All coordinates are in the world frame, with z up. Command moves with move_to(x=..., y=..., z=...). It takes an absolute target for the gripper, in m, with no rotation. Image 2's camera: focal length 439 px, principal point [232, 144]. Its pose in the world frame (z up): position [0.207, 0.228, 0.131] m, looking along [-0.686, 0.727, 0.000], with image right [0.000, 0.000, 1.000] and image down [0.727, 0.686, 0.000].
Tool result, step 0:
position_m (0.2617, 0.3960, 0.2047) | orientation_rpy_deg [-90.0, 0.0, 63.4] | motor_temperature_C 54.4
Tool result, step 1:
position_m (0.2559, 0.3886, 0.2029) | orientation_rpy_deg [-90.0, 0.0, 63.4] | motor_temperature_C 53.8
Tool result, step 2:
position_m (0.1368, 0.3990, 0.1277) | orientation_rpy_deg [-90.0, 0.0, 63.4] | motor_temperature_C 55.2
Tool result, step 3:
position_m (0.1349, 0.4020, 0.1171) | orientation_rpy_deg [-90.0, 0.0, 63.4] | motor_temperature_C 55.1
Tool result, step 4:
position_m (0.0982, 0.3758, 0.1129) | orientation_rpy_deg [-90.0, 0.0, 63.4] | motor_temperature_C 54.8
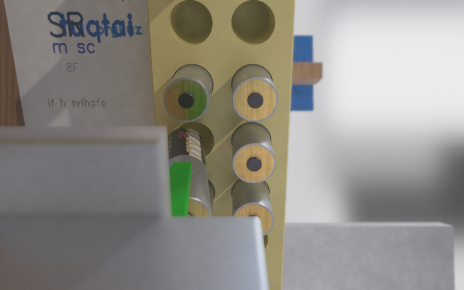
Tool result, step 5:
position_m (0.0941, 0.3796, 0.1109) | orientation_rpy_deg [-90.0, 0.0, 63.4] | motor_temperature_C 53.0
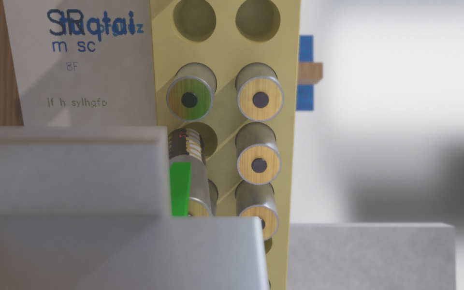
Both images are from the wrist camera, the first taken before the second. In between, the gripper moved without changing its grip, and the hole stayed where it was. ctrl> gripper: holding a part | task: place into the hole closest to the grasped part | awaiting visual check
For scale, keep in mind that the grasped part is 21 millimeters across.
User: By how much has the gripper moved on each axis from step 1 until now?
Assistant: (-0.1618, -0.0090, -0.0920)
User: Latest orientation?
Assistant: [-90.0, 0.0, 63.4]
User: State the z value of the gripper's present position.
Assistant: 0.1109 m
